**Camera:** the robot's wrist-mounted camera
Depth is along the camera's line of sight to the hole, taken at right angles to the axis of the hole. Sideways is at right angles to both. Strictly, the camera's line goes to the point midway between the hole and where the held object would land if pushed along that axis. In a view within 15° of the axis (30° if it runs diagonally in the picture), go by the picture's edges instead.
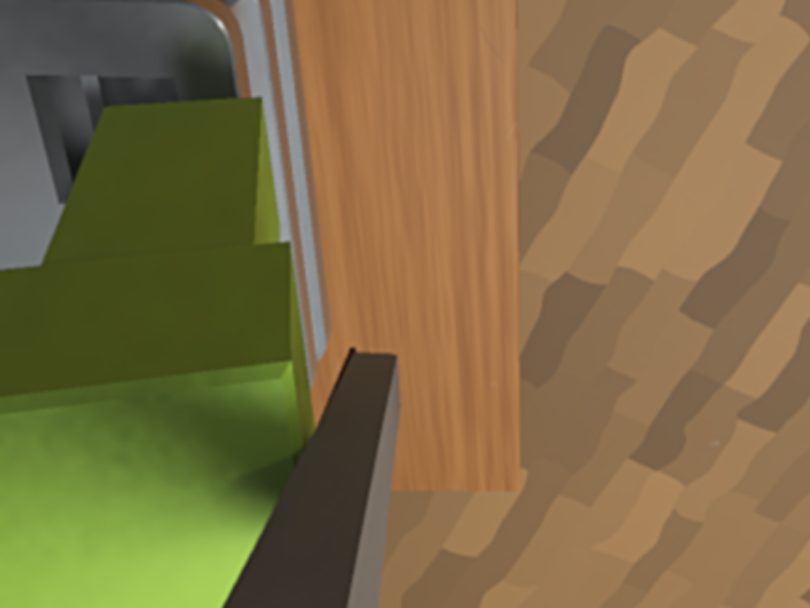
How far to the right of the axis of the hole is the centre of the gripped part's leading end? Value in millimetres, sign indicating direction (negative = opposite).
+11.6
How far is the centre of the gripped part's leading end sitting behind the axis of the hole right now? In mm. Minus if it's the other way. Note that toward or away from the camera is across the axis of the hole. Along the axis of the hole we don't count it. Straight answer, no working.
-12.0
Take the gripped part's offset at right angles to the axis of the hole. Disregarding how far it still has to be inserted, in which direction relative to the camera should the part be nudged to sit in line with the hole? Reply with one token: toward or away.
away
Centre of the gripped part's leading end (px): (196, 168)
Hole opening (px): (114, 143)
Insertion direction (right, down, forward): [-0.02, -0.49, 0.87]
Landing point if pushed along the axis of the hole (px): (217, 140)
